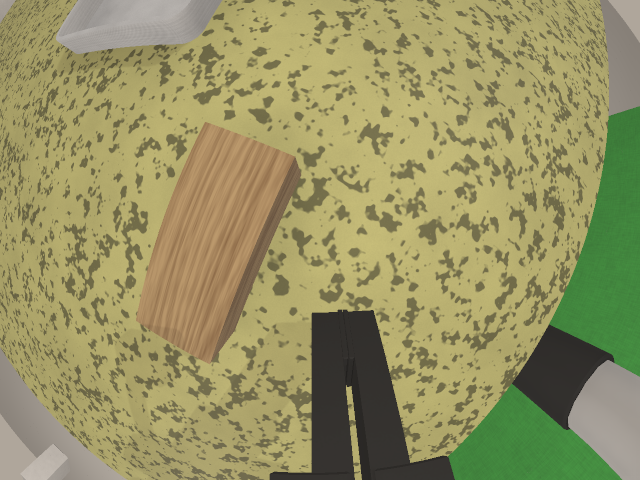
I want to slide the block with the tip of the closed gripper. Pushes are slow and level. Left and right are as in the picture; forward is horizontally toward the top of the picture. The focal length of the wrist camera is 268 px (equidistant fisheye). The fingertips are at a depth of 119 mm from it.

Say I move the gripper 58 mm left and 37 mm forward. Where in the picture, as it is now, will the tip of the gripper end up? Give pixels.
(214, 245)

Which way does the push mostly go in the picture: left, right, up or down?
left

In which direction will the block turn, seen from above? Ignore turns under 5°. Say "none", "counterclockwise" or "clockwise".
none
